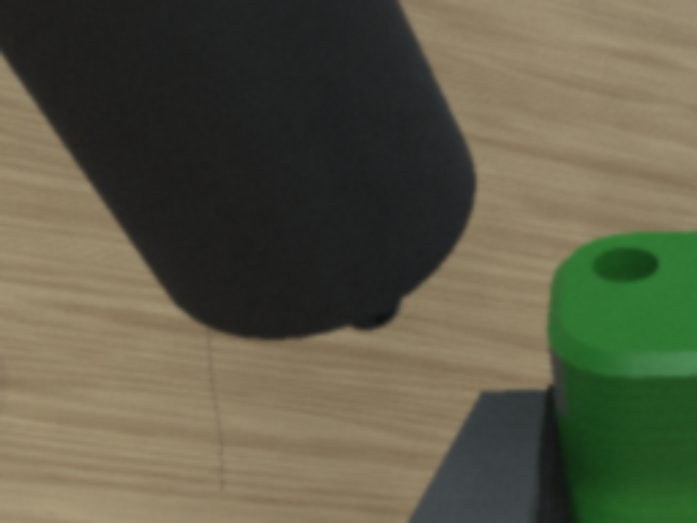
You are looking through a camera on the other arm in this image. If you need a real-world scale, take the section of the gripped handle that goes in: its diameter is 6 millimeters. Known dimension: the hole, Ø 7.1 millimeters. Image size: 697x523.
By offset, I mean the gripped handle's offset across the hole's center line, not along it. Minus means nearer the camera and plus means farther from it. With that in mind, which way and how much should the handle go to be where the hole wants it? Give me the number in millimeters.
+7.5 mm
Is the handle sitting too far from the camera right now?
No
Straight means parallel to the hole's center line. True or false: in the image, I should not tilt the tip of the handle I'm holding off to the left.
False
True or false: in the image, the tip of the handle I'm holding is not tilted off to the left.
True
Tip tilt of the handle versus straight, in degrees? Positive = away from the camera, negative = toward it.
+17°
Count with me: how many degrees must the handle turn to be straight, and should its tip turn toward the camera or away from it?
17 degrees, toward the camera.
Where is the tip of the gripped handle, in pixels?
(372, 307)
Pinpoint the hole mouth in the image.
(625, 264)
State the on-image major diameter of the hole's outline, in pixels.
67
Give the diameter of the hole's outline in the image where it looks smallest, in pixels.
35
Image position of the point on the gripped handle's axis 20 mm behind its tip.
(284, 155)
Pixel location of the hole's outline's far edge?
(620, 247)
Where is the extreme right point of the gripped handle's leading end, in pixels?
(402, 301)
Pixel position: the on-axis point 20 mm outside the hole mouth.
(612, 78)
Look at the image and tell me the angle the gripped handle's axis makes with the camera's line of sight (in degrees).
44
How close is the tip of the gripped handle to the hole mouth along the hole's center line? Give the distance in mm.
2.5 mm
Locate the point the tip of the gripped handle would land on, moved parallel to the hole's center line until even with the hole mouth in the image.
(377, 330)
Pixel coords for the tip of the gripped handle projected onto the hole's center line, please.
(623, 242)
